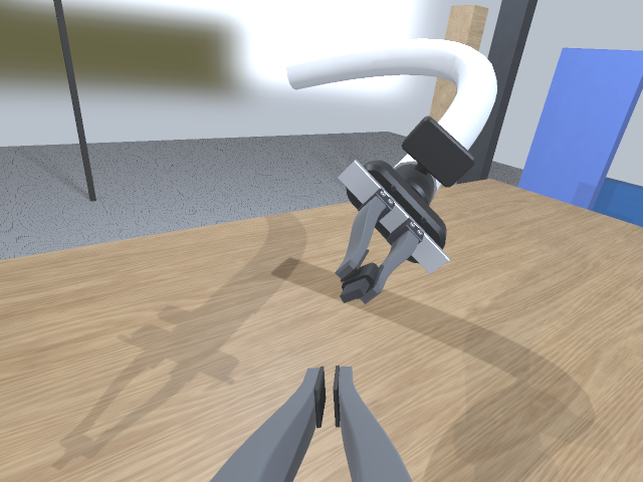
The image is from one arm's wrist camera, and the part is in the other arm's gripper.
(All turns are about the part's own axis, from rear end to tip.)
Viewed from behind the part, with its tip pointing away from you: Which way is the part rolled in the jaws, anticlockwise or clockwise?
anticlockwise
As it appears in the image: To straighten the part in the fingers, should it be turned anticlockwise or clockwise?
anticlockwise
